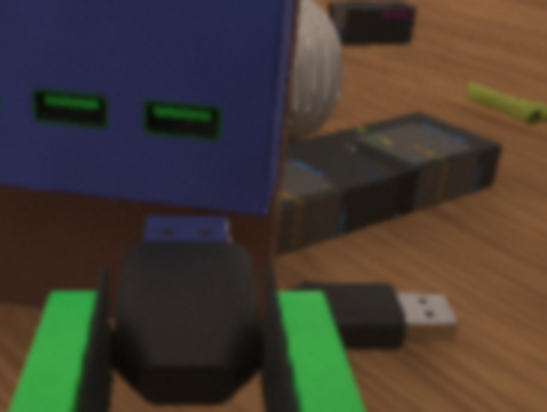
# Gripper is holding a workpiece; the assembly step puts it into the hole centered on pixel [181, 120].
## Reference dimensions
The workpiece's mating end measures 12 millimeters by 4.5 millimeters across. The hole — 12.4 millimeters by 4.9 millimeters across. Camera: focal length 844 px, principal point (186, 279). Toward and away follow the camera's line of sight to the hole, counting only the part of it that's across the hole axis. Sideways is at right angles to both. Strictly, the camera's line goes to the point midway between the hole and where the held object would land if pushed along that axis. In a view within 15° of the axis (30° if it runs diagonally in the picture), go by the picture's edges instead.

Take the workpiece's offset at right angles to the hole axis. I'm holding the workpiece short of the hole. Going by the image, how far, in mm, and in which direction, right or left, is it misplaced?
8.6 mm, right
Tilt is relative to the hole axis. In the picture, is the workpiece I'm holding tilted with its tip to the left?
Yes
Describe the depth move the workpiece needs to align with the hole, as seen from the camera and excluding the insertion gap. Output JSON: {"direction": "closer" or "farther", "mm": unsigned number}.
{"direction": "closer", "mm": 4.9}
